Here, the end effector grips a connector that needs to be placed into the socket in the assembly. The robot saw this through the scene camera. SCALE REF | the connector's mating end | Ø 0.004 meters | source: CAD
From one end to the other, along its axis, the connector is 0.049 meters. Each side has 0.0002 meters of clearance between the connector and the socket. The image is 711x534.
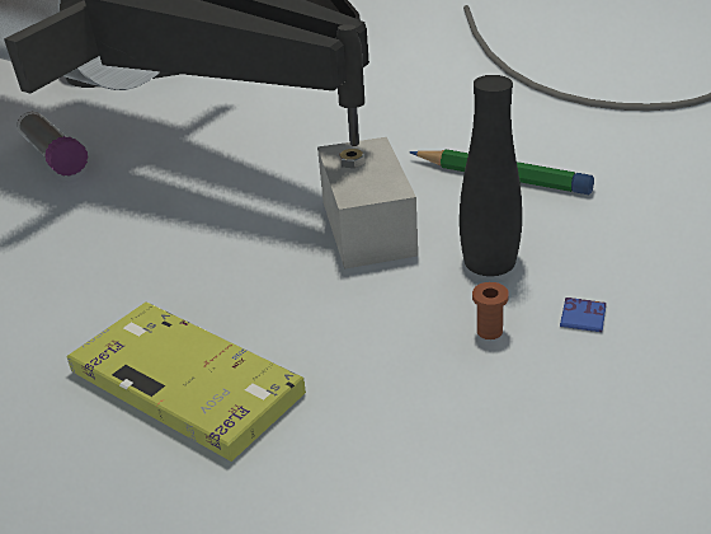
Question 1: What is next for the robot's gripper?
Tilt the connector's top 3 degrees nearer to the camera, pivoting on its tip. Shift the connector 2 mm to the left and 2 mm nearer to the camera. Then push it straight in.
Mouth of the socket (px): (351,154)
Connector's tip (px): (354,144)
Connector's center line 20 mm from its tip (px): (351,98)
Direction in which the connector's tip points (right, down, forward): [0.01, 0.87, 0.50]
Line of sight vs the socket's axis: 61 degrees
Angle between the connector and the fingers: 87 degrees
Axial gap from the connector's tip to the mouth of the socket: 3 mm
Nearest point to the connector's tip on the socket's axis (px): (350,147)
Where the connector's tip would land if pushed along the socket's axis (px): (355,151)
